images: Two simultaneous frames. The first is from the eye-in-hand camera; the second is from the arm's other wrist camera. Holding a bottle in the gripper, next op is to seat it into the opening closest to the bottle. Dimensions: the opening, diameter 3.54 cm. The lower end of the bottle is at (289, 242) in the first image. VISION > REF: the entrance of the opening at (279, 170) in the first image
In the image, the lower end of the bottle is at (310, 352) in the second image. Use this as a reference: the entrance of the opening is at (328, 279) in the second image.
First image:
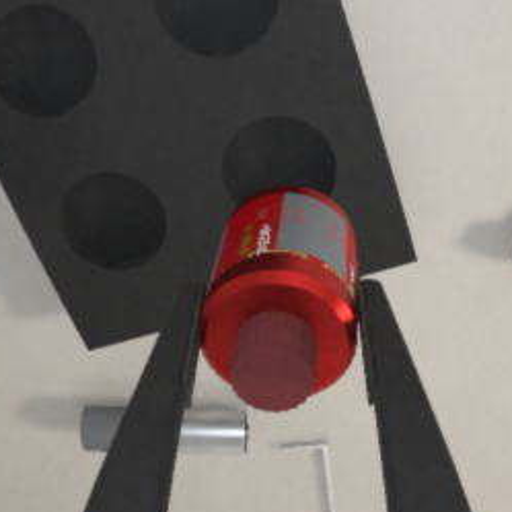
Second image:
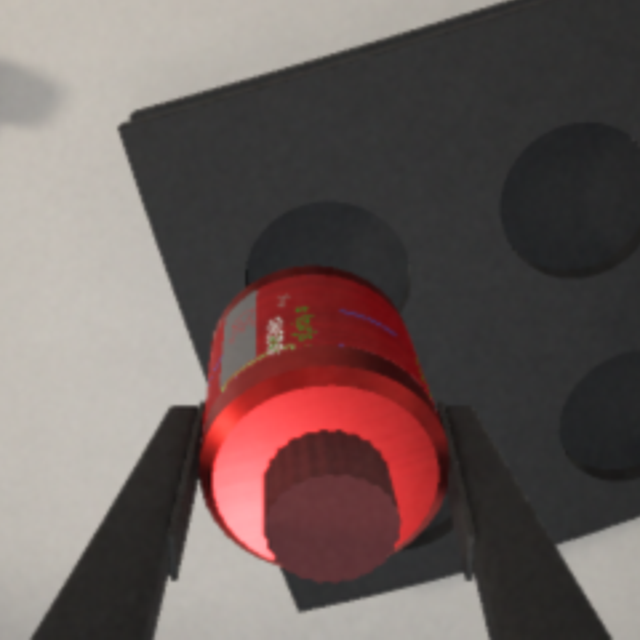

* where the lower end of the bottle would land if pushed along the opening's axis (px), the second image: (312, 271)
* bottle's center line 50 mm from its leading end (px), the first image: (274, 359)
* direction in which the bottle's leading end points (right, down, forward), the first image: [0.04, -0.49, 0.87]
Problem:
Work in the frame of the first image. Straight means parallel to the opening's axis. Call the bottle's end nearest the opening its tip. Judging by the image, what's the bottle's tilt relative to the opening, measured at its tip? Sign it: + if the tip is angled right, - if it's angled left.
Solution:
3°
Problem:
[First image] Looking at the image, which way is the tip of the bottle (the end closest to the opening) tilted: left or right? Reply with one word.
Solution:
right
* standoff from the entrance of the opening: 42.1 mm
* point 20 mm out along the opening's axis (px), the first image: (277, 199)
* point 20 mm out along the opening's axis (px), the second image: (329, 314)
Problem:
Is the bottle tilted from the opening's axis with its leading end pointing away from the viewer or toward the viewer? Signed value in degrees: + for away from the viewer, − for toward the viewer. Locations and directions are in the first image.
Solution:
0
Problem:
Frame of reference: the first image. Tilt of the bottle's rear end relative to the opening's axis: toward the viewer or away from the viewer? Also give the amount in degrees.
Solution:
0°
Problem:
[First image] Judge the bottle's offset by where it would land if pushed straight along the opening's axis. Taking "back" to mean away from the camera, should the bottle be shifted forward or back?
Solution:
forward
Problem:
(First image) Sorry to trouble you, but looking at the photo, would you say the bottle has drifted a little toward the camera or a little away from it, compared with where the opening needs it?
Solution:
away
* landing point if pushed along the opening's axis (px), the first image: (290, 176)
